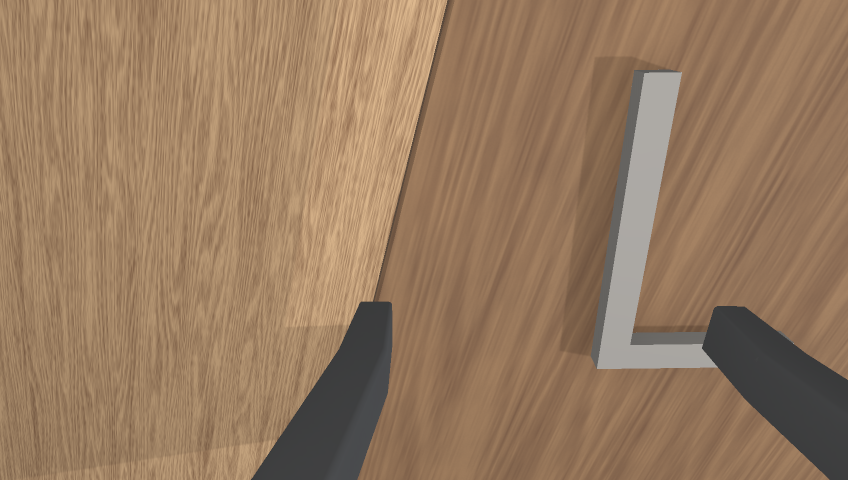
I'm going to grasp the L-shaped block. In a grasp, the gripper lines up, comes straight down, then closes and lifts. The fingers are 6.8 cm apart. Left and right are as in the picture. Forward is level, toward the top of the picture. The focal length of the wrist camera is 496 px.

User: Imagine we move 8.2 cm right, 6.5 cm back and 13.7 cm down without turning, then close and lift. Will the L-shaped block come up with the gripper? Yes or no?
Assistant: Yes

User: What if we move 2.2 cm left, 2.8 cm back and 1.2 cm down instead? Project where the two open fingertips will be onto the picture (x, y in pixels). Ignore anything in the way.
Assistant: (314, 388) and (576, 392)

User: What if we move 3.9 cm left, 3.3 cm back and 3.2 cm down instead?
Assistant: (271, 355) and (497, 358)

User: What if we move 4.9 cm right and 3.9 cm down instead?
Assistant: (571, 246) and (806, 249)
